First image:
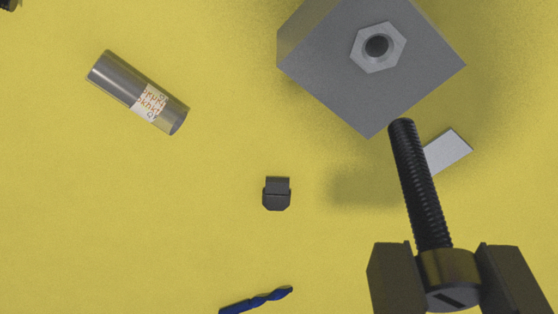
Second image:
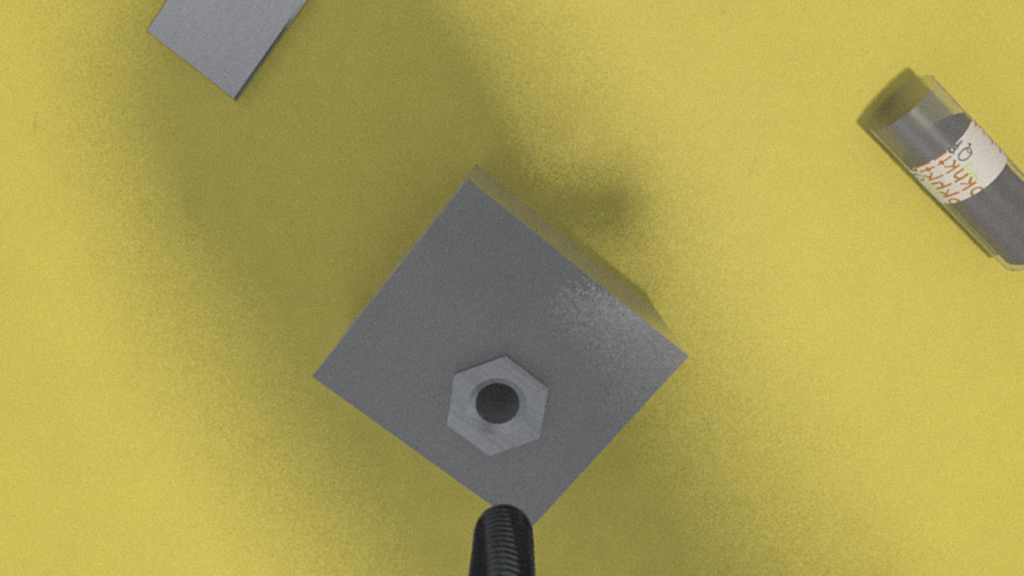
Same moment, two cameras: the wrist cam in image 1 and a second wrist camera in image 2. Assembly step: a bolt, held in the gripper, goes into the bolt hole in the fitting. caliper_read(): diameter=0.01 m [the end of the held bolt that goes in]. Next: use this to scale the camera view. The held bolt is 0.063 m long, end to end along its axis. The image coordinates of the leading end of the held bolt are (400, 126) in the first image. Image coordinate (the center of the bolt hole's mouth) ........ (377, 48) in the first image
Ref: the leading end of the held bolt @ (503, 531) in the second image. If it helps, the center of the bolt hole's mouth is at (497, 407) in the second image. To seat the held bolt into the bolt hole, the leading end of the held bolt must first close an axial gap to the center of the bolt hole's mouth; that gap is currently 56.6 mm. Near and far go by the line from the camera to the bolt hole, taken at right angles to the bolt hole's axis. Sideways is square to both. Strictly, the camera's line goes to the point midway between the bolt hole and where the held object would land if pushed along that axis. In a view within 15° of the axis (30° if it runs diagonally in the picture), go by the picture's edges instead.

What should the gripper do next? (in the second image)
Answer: Tilt the bolt's tail end 8° further from the camera, pivoting on its leading end. Shift the bolt 2 mm to the left and 3 mm further from the camera. Then push it straight in.
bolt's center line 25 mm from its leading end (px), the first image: (416, 182)
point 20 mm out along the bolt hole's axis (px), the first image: (386, 70)
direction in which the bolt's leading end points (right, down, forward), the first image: [0.00, -0.76, 0.65]
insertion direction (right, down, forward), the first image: [0.00, -0.65, 0.76]
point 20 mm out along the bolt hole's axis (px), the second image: (496, 444)
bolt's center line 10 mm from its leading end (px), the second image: (502, 559)
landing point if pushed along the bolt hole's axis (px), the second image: (504, 397)
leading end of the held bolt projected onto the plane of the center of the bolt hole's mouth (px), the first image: (372, 53)
